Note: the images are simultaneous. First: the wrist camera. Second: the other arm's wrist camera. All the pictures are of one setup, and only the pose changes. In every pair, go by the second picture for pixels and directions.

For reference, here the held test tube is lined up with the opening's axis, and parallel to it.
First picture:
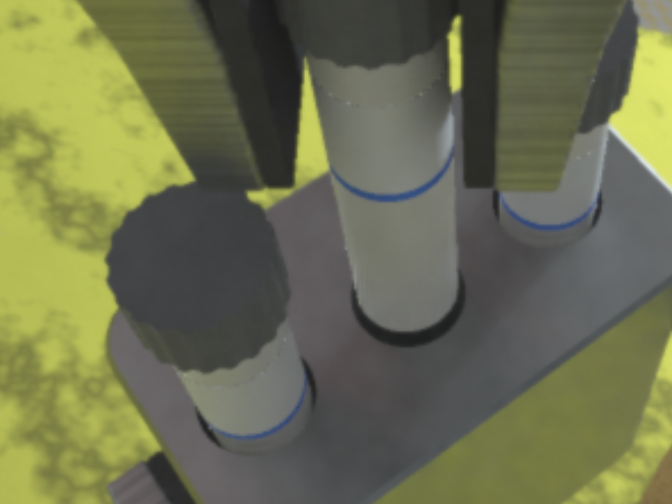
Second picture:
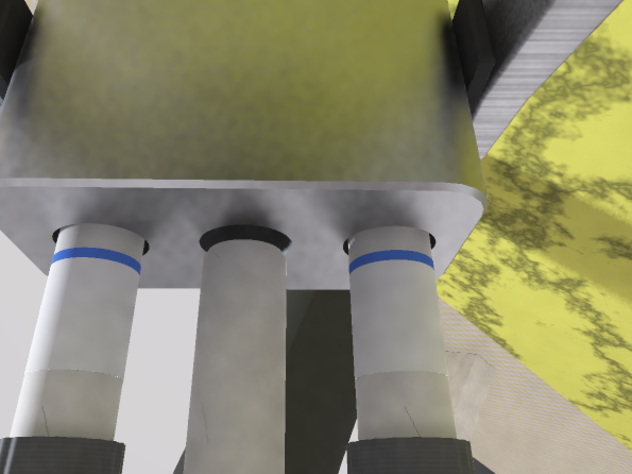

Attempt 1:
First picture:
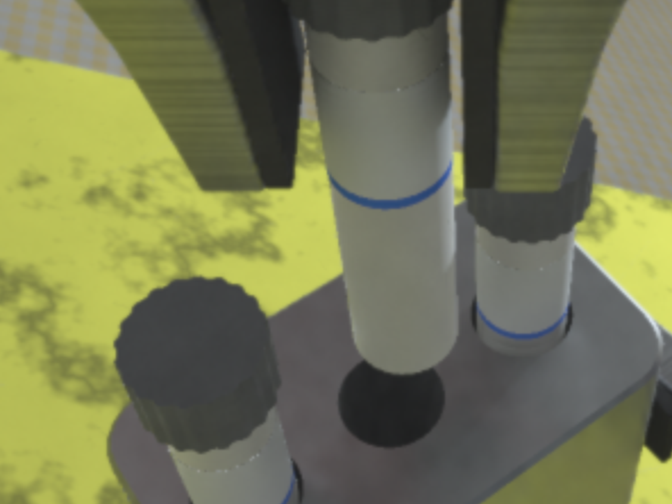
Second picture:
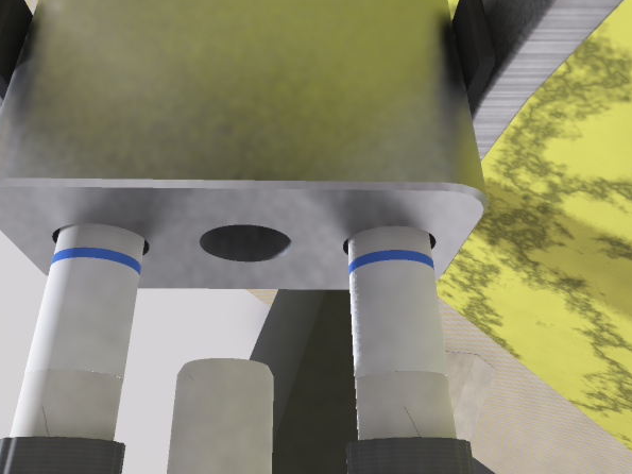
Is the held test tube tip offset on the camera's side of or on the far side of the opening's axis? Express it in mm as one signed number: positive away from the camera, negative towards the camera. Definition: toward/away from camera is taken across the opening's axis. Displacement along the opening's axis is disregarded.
-2
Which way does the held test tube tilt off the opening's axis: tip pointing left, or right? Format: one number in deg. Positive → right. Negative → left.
0
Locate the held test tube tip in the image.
(226, 367)
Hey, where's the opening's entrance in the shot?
(246, 244)
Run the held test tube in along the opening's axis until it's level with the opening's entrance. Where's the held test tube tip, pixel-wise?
(234, 237)

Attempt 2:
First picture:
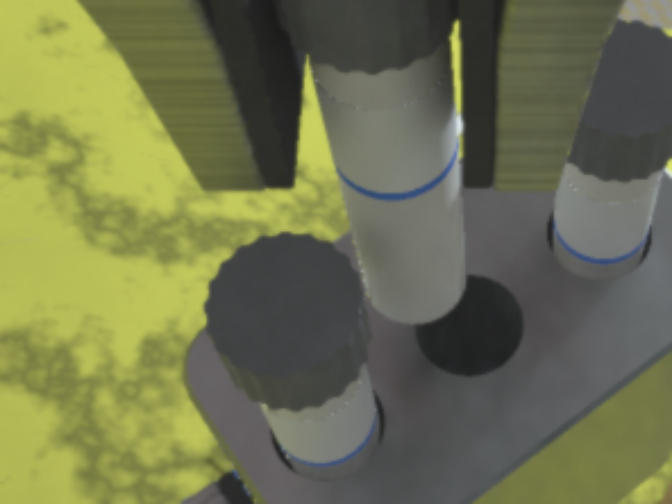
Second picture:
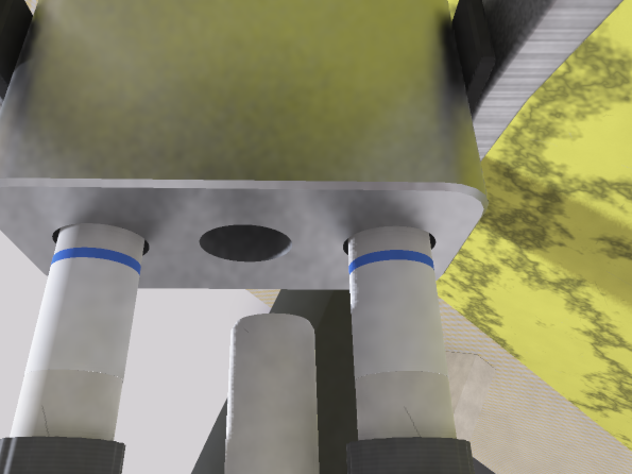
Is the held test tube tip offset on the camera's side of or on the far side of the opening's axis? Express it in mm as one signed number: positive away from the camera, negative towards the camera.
4
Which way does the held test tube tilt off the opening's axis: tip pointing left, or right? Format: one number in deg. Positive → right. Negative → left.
-1
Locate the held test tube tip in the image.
(272, 324)
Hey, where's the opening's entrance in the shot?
(246, 244)
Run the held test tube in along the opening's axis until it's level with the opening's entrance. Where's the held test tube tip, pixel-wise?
(274, 256)

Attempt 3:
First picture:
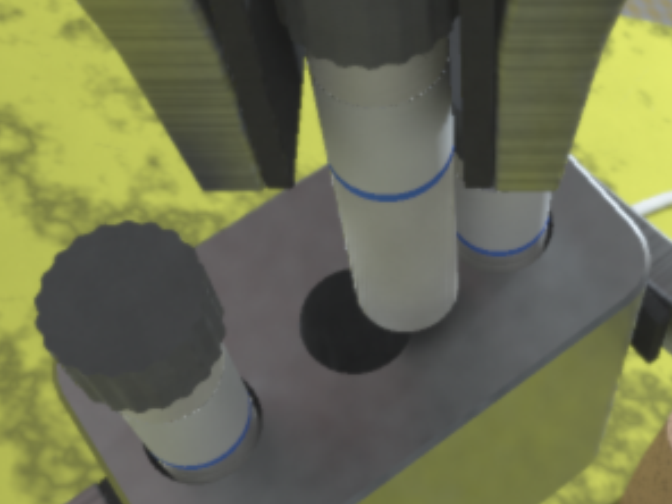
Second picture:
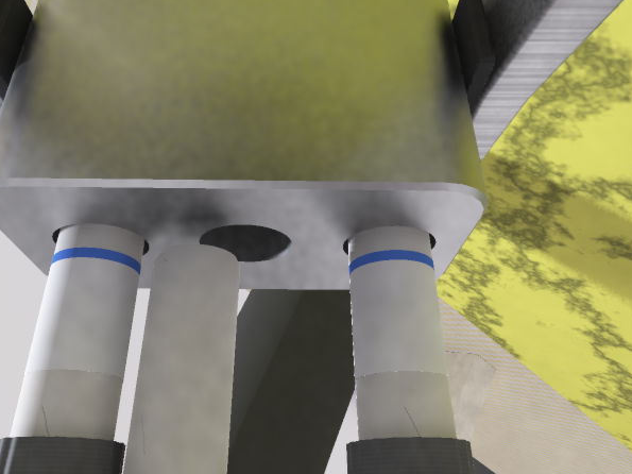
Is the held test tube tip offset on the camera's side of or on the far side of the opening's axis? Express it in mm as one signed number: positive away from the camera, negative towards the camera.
-1
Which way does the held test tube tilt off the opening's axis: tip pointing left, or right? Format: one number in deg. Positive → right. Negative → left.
0
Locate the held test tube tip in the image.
(198, 258)
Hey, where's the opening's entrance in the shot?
(246, 244)
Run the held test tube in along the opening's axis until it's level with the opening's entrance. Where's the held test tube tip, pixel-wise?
(200, 240)

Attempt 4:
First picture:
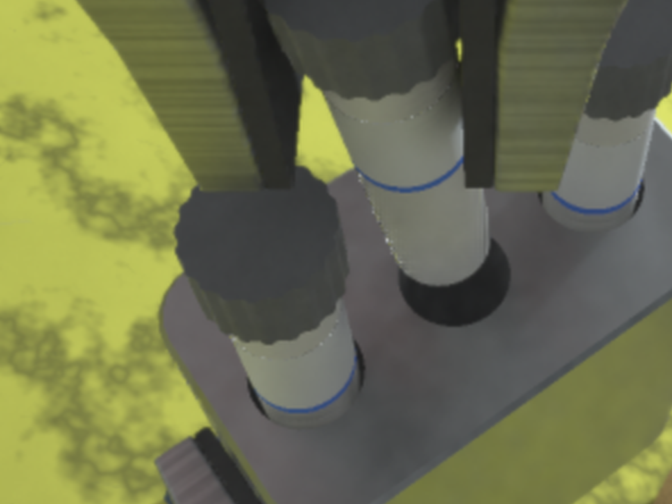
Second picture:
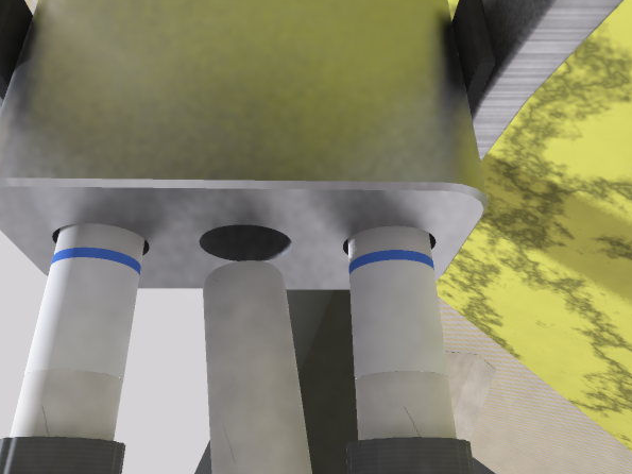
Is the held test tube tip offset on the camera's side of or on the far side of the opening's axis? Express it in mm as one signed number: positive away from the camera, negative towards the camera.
3
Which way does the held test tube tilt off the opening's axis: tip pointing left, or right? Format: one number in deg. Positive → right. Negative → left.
-8
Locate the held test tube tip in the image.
(243, 277)
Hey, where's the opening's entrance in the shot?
(246, 244)
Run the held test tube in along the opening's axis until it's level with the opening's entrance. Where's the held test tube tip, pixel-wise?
(244, 252)
